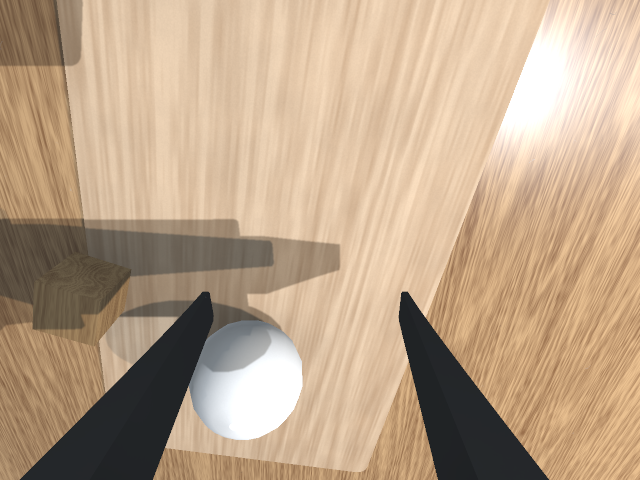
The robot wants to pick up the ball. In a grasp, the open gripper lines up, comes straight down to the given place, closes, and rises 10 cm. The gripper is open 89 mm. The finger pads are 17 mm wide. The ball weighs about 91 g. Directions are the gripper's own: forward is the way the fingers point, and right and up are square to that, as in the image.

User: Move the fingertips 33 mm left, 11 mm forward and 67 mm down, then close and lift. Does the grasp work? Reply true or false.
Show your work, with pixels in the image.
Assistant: Open fingertips: (177, 387) and (329, 388)
Their height above the table: 40 mm
Way in: clear.
The fingers overlap it by 26 mm from their tips.
Width at the pads: 63 mm
Once gripped, the pads press on it about 10° from head-on.
Weight: about 91 g
Center of mass: (247, 376), 1 mm horizontally from the middle of where it's gripped
The pads can hold that.
Answer: true

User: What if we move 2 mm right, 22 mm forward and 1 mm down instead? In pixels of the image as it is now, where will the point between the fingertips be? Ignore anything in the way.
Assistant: (311, 281)

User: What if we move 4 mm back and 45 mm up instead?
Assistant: (301, 219)

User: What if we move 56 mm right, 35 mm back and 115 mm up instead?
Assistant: (516, 0)

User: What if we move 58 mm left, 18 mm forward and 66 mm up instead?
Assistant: (170, 157)

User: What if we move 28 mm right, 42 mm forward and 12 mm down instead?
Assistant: (356, 278)

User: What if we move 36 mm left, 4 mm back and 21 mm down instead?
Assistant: (233, 343)
